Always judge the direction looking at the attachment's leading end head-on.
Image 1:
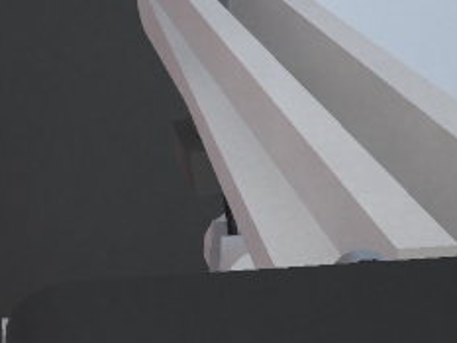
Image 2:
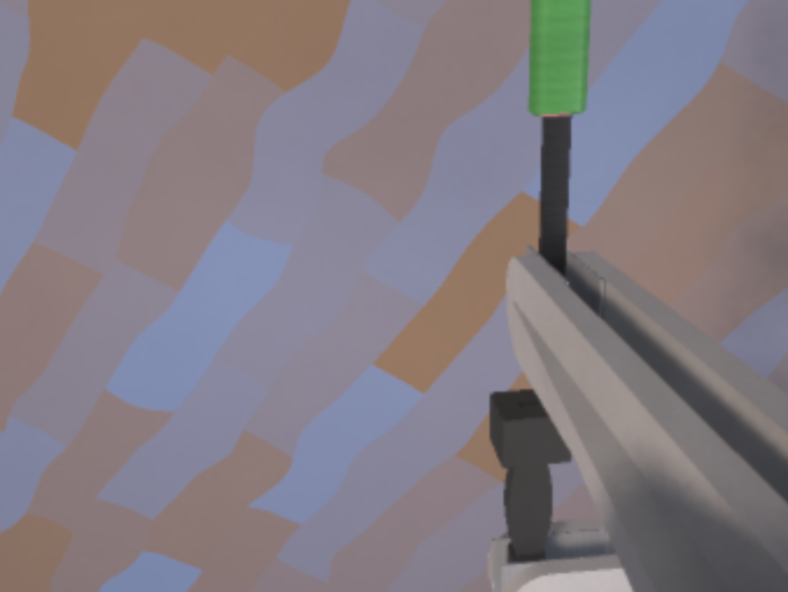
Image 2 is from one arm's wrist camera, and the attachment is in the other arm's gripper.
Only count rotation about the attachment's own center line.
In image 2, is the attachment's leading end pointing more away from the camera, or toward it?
Toward
